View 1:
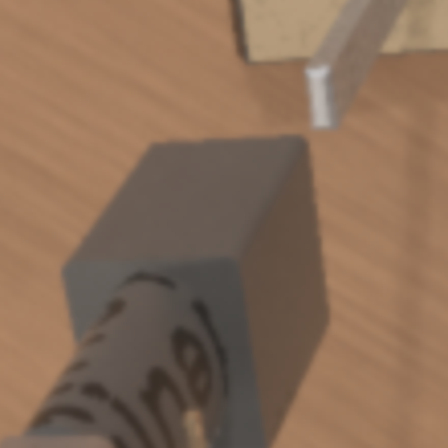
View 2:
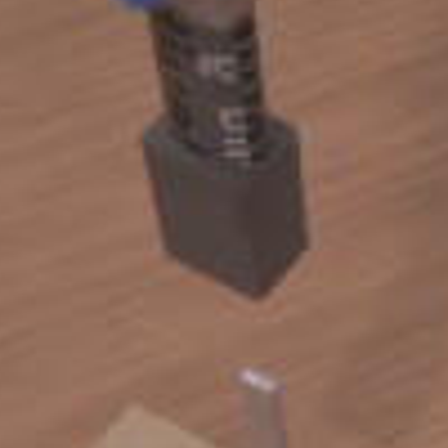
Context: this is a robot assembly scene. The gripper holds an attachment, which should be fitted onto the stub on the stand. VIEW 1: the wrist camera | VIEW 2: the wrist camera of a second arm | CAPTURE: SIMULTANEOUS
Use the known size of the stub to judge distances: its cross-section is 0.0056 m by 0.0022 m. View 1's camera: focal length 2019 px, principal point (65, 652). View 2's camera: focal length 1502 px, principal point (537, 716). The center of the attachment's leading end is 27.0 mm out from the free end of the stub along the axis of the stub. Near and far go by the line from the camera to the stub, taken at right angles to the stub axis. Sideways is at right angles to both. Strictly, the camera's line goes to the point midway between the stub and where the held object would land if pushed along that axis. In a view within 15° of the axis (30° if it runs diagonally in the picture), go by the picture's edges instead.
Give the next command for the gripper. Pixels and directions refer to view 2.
It's lined up and straight, so slide it straight on.
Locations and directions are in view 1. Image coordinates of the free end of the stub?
(320, 102)
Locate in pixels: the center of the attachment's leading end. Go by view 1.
(240, 236)
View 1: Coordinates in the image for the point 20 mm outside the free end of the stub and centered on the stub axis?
(263, 199)
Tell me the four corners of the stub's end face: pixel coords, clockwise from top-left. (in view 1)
(310, 77), (323, 76), (329, 126), (316, 126)
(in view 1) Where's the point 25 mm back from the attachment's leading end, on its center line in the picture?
(146, 398)
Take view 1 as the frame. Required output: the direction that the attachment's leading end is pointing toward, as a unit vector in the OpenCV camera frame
[0.32, -0.59, 0.75]
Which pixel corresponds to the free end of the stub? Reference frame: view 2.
(258, 376)
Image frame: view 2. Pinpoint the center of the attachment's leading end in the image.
(237, 250)
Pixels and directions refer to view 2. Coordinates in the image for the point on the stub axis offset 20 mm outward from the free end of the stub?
(244, 286)
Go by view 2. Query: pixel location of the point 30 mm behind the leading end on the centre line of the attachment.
(209, 70)
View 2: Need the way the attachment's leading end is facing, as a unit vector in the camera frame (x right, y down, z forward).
[-0.07, 0.44, 0.90]
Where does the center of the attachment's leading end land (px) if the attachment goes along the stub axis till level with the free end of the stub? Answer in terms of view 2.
(257, 376)
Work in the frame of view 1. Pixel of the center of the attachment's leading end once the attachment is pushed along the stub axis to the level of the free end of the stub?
(319, 100)
